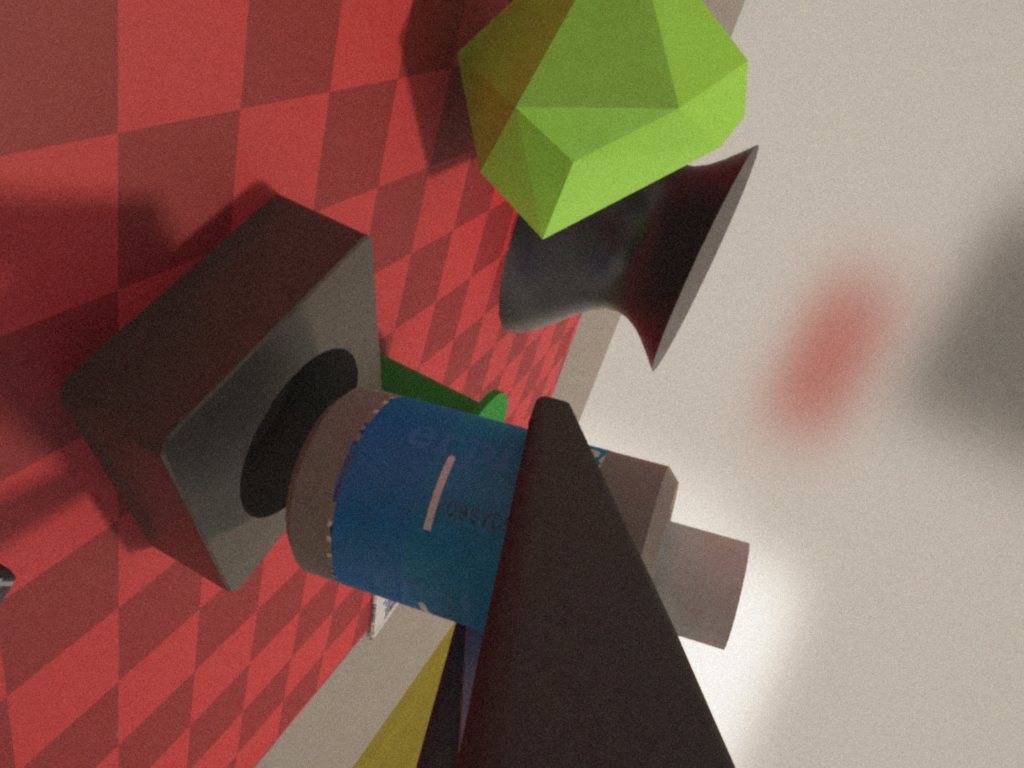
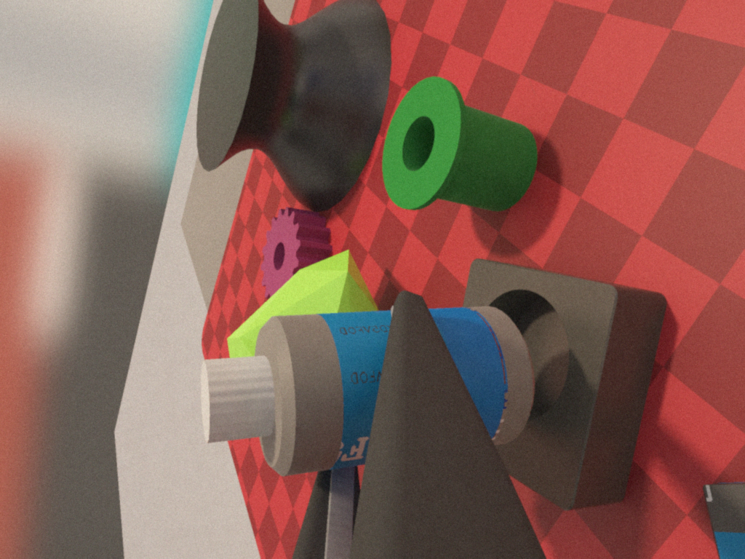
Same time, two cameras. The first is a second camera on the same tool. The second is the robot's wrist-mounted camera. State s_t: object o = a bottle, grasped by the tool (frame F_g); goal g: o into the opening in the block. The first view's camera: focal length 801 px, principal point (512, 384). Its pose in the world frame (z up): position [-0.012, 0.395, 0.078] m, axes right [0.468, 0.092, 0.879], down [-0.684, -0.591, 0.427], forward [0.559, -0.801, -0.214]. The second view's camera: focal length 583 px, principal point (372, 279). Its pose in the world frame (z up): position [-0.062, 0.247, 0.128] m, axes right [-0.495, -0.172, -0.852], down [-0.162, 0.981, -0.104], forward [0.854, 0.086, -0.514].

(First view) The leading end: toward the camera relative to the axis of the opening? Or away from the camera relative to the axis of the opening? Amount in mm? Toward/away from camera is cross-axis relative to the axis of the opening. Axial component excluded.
Toward, 5 mm

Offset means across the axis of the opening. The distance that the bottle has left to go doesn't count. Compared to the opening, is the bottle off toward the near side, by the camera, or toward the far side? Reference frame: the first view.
Toward the near side, 5 mm.

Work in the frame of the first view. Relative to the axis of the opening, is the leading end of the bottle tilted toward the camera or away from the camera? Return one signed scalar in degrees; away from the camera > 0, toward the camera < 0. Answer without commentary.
5
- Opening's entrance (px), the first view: (303, 433)
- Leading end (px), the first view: (332, 475)
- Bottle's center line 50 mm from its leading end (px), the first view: (622, 562)
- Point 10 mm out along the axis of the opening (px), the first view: (350, 458)
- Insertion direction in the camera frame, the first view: [-0.88, -0.43, 0.21]
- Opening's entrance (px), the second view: (516, 354)
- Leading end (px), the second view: (497, 373)
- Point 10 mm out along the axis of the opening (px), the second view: (486, 352)
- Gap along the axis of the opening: 11 mm
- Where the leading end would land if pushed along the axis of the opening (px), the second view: (530, 374)
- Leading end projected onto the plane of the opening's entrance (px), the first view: (280, 447)
